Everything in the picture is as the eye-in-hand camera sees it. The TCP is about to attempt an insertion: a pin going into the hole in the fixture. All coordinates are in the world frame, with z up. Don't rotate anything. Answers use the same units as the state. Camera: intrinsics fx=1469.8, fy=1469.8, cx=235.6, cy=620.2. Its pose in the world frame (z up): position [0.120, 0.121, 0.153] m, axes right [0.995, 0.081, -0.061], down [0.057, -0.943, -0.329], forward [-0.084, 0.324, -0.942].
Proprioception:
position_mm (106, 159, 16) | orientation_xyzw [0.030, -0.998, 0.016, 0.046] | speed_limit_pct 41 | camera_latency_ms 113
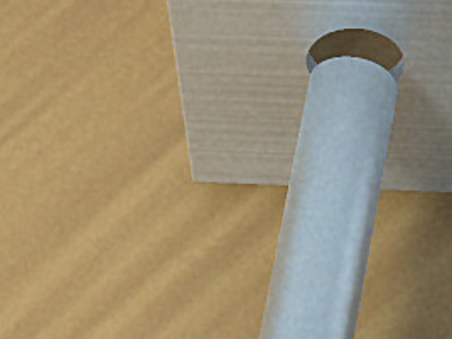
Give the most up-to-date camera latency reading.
113 ms

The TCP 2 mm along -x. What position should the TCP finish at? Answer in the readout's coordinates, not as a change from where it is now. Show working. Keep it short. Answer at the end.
Now at (106, 159, 16)
Move by (-2, 0, 0)
x: 106 - 2 = 104
y: 159 + 0 = 159
z: 16 + 0 = 16
=> (104, 159, 16)

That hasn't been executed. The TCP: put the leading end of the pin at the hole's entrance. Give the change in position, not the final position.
(0, 2, 1)
